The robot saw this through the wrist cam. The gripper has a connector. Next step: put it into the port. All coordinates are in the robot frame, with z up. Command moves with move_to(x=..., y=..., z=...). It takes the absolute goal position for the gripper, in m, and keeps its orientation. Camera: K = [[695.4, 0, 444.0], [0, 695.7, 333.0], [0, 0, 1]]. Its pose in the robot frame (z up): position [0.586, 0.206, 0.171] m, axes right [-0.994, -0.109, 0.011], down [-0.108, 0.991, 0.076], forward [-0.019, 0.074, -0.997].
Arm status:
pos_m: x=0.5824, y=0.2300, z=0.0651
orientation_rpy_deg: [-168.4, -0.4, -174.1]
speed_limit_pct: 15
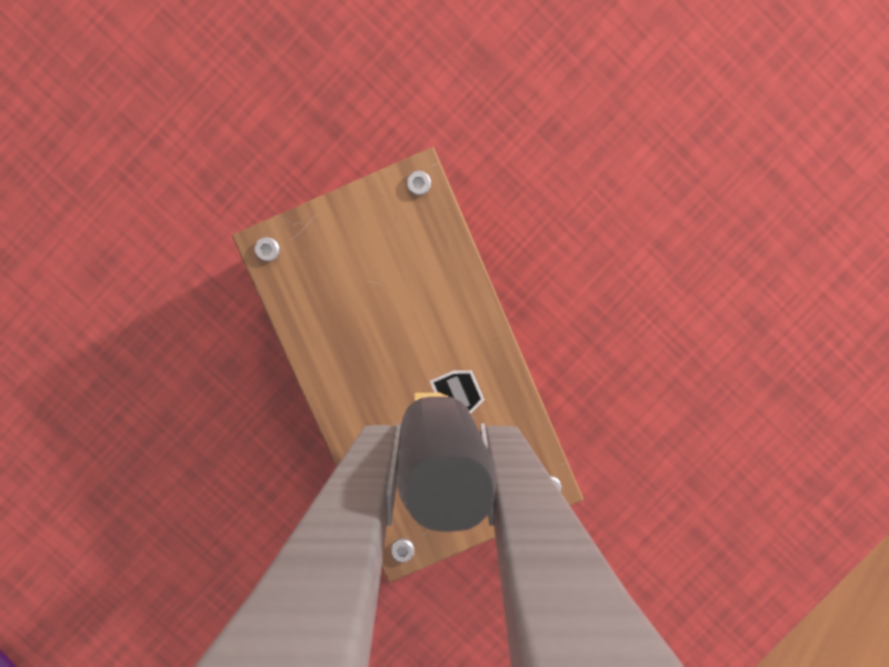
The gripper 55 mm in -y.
move_to(x=0.5824, y=0.1750, z=0.0651)
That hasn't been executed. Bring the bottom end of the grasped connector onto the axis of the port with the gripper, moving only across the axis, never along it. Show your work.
Now at x=0.5824, y=0.2300, z=0.0651
Move by x=-0.0045, y=-0.0025, z=0.0000
x: 0.5824 - 0.0045 = 0.5779
y: 0.2300 - 0.0025 = 0.2275
z: 0.0651 + 0.0000 = 0.0651
Answer: move_to(x=0.5779, y=0.2275, z=0.0651)
